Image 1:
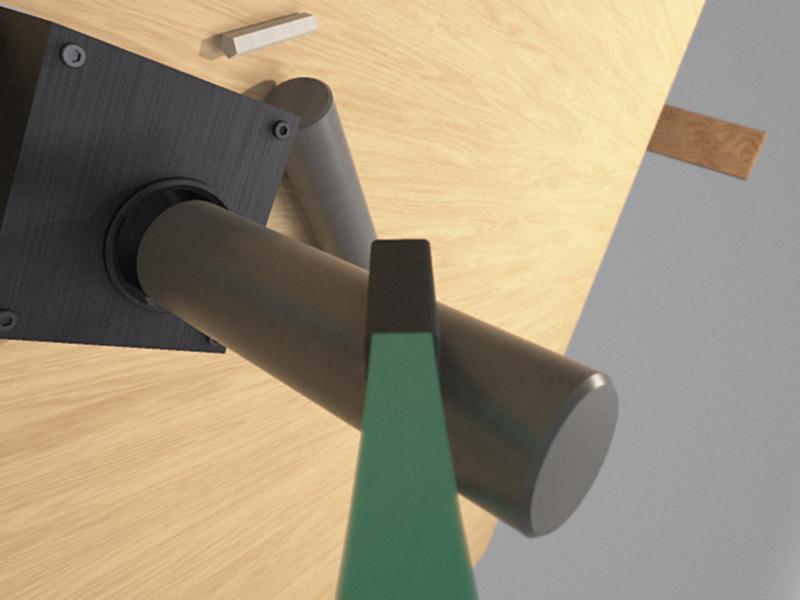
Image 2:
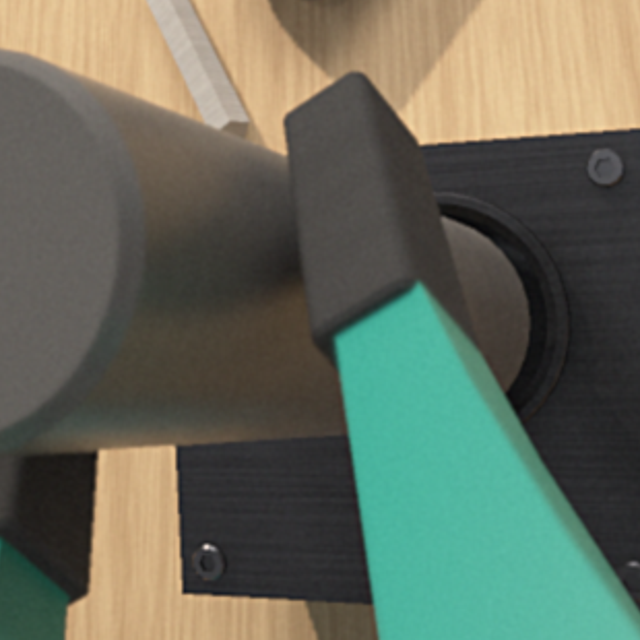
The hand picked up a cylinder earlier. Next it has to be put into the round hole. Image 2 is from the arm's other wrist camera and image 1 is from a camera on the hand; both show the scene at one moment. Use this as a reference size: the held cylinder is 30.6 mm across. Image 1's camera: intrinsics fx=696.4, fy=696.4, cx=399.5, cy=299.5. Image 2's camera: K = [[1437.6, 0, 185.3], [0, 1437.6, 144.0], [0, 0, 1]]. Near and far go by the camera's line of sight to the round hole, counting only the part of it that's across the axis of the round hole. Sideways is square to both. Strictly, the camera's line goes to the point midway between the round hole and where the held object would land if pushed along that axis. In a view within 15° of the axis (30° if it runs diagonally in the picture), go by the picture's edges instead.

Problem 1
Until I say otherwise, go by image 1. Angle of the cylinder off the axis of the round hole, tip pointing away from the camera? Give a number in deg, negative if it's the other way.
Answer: -5

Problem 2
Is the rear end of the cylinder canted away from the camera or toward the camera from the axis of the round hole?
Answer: away

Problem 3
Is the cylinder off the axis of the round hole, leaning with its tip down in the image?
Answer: yes

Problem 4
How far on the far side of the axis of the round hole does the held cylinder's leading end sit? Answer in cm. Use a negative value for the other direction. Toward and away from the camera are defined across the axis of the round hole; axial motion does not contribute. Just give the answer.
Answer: 0.01
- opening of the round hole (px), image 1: (177, 248)
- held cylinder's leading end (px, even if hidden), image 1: (187, 254)
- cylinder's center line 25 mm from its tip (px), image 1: (242, 283)
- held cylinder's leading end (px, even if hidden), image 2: (427, 323)
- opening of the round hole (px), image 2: (436, 321)
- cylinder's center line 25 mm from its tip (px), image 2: (371, 314)
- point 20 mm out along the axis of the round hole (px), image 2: (401, 330)
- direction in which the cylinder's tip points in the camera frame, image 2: [0.44, 0.16, 0.88]
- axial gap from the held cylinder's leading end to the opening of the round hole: 0.57 cm
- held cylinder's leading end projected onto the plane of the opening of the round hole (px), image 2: (436, 320)
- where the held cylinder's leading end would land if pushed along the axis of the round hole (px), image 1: (178, 248)

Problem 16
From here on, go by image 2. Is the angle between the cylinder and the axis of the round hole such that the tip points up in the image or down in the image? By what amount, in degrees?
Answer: down, 6 deg

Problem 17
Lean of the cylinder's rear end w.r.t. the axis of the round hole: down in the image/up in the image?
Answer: up
